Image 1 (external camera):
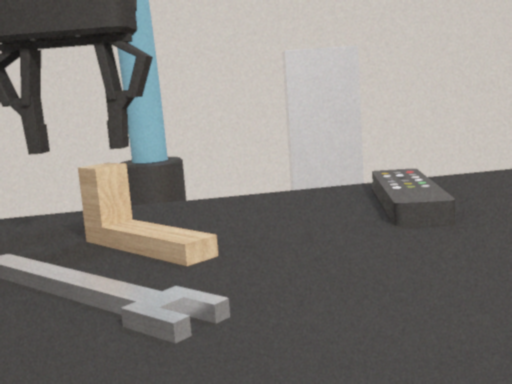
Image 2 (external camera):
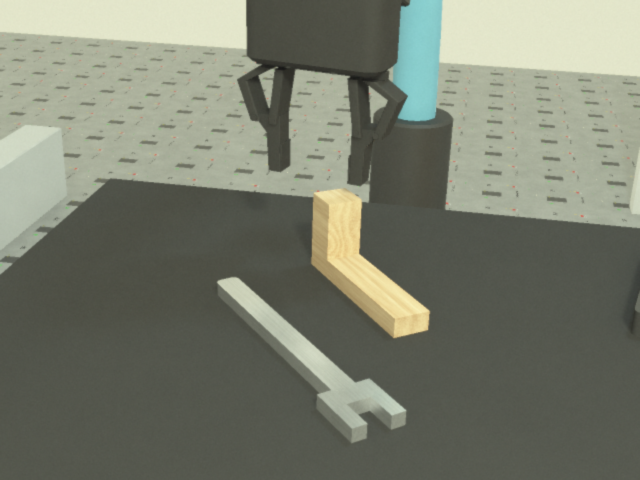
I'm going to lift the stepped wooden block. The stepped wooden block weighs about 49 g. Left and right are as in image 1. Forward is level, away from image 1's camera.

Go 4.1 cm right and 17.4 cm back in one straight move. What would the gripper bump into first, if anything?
Nothing
